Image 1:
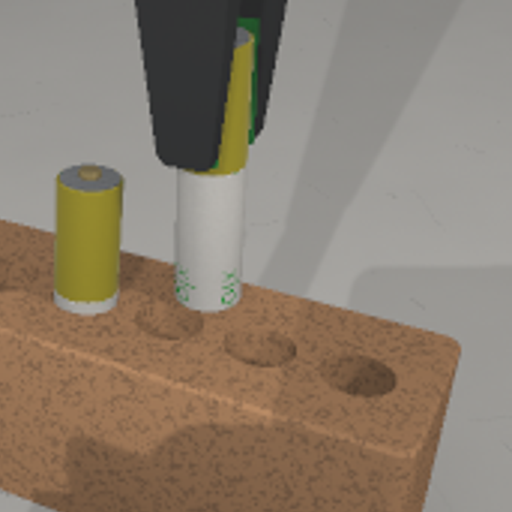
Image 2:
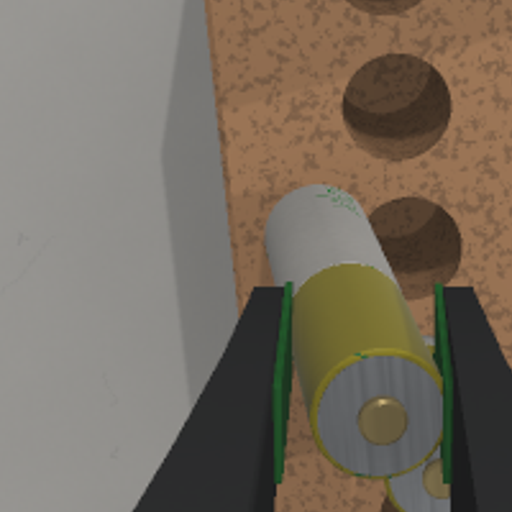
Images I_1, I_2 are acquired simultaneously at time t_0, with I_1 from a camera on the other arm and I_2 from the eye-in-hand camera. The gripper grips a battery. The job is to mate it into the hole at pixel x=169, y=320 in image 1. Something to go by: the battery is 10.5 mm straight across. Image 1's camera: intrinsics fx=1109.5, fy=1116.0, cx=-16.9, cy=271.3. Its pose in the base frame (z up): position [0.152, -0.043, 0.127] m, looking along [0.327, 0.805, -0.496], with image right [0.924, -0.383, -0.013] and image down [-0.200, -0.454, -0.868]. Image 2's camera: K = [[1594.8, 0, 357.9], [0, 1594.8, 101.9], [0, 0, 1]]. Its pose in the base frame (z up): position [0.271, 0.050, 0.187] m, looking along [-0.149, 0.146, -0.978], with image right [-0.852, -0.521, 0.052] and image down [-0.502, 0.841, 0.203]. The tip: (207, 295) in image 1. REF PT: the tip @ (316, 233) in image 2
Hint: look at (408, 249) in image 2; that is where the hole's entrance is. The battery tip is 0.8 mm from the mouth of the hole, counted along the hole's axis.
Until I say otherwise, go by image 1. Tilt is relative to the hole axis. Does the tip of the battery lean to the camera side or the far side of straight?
It leans to the far side, by 4°.
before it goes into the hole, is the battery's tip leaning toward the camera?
no
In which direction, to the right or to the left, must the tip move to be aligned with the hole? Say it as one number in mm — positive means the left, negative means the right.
+6
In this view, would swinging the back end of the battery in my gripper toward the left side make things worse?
Yes
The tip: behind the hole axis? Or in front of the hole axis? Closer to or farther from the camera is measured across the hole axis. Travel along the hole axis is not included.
behind
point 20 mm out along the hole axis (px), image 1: (178, 206)
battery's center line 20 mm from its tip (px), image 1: (211, 186)
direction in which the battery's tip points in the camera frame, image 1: [0.08, 0.84, 0.54]
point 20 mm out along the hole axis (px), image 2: (427, 314)
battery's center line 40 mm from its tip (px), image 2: (373, 394)
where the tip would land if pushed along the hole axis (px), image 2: (316, 231)
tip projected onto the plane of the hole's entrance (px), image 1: (207, 299)
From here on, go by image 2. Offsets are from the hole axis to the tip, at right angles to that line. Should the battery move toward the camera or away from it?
away
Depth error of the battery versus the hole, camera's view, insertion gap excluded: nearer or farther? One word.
nearer
